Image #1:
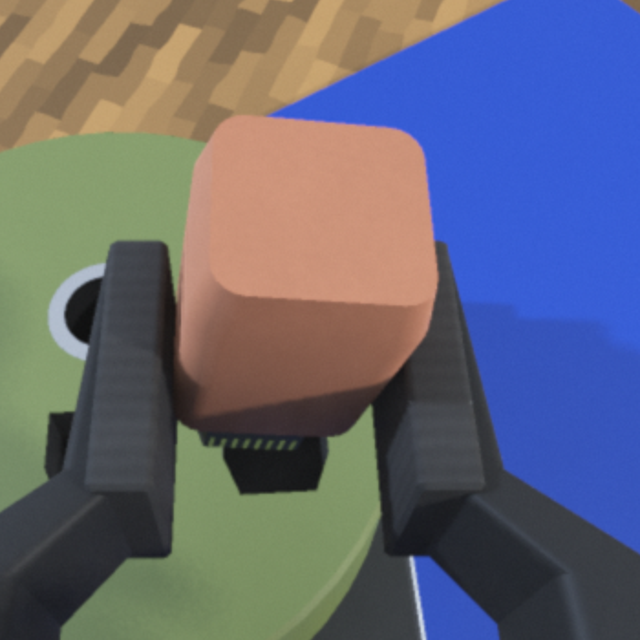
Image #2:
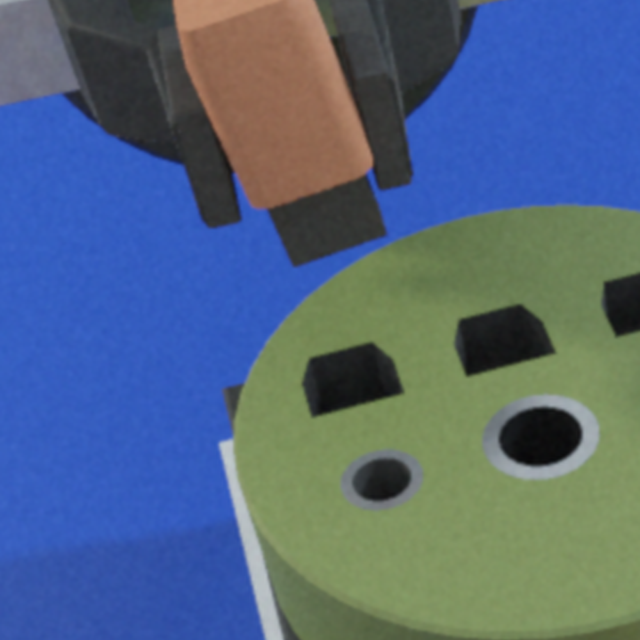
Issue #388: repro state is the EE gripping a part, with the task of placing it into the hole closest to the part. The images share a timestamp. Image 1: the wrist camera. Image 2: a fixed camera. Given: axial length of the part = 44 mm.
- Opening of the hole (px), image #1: [275, 445]
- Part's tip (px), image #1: [249, 390]
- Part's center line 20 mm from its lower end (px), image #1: [275, 325]
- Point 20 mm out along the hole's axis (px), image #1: [277, 388]
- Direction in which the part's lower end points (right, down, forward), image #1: [-0.14, 0.47, 0.87]
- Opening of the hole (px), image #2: [349, 377]
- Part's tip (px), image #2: [335, 228]
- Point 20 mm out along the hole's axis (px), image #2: [327, 290]
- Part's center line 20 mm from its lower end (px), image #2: [291, 125]
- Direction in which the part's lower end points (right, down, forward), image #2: [0.22, 0.69, 0.69]
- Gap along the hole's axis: 28.6 mm
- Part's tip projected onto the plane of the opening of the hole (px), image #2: [365, 356]
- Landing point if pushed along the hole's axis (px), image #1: [252, 473]
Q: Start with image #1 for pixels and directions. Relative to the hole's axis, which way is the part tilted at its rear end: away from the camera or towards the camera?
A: Towards
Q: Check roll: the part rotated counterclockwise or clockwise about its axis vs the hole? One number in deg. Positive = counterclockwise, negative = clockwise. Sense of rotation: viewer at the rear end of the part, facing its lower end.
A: -2.8
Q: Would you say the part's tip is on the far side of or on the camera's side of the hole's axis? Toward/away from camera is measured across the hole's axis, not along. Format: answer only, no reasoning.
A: Camera's side
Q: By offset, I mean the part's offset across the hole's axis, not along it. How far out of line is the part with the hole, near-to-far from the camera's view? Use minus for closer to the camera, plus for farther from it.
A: -4.5 mm
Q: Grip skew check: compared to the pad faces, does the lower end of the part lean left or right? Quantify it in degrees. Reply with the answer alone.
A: 7.6° left
